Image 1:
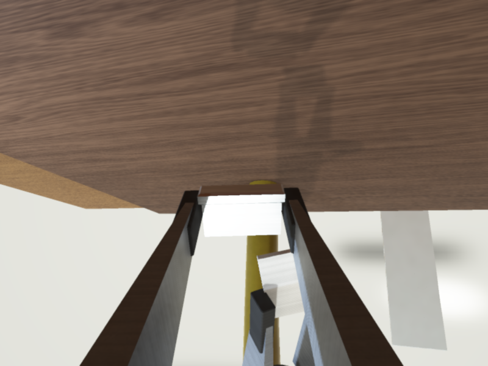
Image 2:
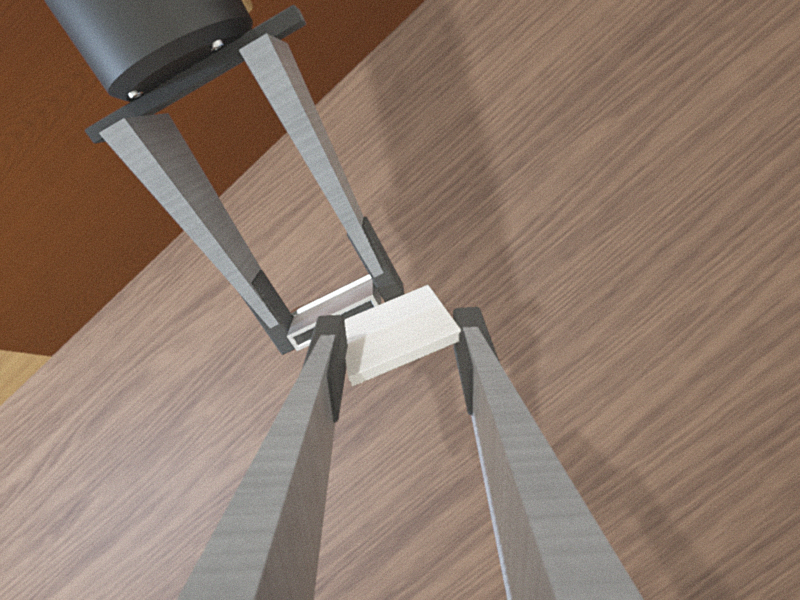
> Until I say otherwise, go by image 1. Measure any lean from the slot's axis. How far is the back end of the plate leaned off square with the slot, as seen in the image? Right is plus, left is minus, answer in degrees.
8°
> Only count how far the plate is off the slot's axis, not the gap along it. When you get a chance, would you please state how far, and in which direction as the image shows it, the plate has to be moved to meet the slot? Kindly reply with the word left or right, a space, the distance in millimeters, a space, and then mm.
left 26.2 mm
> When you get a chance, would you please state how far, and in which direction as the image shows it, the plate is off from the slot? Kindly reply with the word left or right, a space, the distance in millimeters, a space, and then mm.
right 26.2 mm
